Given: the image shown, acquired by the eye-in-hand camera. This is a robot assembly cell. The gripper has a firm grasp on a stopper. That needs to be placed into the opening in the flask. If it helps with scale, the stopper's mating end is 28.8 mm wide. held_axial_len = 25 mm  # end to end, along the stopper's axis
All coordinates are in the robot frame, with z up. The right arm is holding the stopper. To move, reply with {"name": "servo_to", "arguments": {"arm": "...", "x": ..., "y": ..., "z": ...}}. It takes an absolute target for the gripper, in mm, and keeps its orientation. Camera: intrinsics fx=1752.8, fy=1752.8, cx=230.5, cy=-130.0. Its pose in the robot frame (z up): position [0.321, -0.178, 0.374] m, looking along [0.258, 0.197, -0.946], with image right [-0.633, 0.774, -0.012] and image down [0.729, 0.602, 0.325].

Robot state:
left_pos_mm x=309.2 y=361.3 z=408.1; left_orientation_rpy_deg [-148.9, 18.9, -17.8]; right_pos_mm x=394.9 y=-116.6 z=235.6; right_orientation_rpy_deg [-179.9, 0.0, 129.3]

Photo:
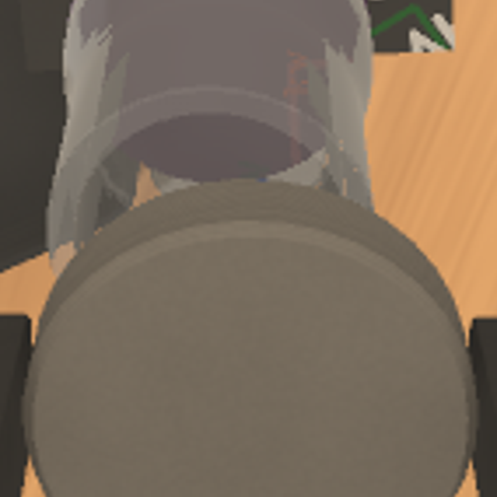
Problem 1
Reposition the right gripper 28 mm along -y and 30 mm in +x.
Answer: {"name": "servo_to", "arguments": {"arm": "right", "x": 424.9, "y": -144.6, "z": 235.6}}

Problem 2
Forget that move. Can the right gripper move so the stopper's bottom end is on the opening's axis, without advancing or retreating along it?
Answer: {"name": "servo_to", "arguments": {"arm": "right", "x": 399.2, "y": -118.5, "z": 235.6}}

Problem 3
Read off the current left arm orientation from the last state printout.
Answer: [-148.9, 18.9, -17.8]
